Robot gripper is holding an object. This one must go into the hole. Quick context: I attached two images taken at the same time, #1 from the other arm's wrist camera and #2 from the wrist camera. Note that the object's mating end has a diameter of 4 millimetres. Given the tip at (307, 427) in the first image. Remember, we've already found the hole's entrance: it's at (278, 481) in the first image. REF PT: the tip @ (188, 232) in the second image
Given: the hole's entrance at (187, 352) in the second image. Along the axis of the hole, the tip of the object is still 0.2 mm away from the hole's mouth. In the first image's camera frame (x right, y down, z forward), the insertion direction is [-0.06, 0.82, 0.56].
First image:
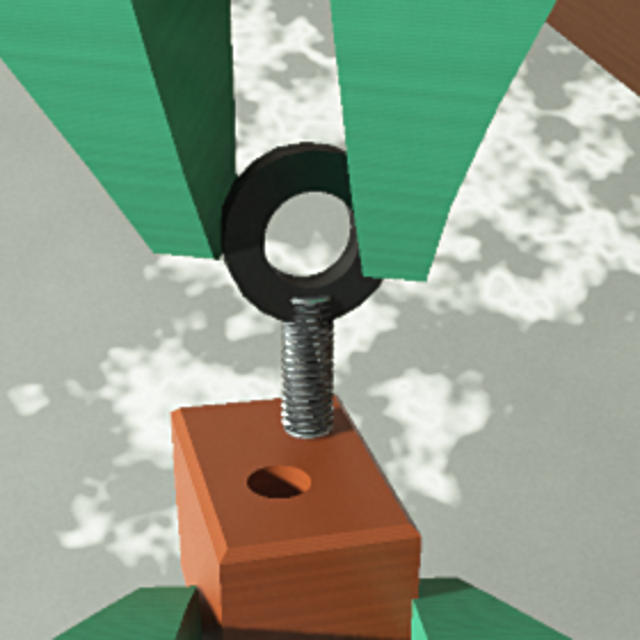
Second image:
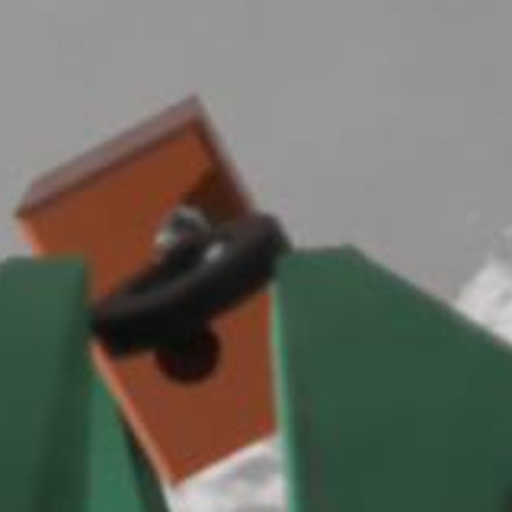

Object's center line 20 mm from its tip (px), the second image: (190, 303)
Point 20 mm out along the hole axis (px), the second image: (189, 448)
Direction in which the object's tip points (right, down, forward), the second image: [-0.07, -0.16, 0.98]
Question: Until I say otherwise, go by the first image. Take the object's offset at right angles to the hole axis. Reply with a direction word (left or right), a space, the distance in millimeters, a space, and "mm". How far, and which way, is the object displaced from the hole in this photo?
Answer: right 2.2 mm
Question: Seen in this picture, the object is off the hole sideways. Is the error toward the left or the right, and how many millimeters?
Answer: Toward the right, 2.2 mm
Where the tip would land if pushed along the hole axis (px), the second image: (188, 232)
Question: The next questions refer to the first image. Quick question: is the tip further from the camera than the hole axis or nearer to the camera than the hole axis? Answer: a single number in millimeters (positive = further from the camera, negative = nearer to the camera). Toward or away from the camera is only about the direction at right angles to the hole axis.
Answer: +7.9
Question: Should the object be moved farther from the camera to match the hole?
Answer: No
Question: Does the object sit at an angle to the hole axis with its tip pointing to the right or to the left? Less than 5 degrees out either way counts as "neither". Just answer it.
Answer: neither
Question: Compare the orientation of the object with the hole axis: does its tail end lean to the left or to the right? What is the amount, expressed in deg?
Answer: 0 degrees
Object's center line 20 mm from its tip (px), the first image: (308, 165)
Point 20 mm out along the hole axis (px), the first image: (275, 203)
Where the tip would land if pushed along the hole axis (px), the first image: (307, 429)
